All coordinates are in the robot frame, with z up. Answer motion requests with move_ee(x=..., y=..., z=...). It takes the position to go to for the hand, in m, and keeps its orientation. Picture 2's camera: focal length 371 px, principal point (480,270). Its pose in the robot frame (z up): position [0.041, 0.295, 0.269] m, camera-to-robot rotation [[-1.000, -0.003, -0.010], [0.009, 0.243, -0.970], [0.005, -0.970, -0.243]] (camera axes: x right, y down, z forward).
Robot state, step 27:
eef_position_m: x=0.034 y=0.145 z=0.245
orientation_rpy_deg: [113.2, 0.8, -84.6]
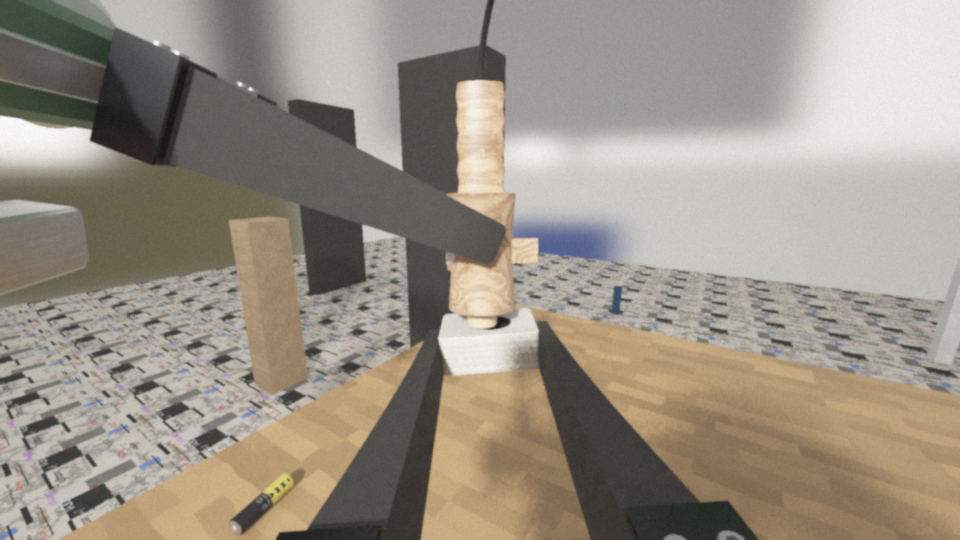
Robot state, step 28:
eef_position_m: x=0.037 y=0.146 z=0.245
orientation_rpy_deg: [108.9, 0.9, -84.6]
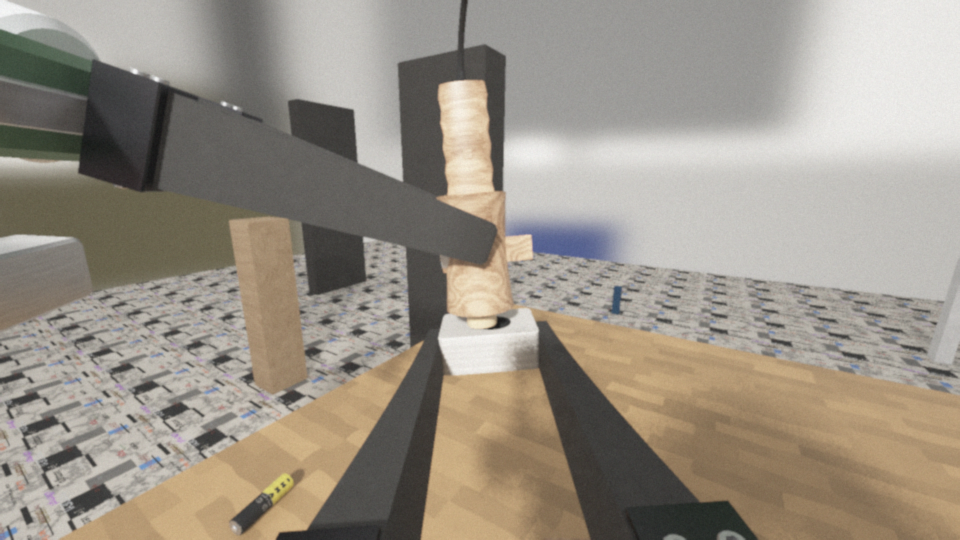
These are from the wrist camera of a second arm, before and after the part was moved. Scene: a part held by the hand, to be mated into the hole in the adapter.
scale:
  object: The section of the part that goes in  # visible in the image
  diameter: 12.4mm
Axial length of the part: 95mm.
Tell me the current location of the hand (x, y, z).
x=0.037 y=0.146 z=0.245
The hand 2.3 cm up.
move_ee(x=0.037, y=0.146, z=0.268)
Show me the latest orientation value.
[108.9, 0.9, -84.6]
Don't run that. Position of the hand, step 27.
x=0.034 y=0.145 z=0.245
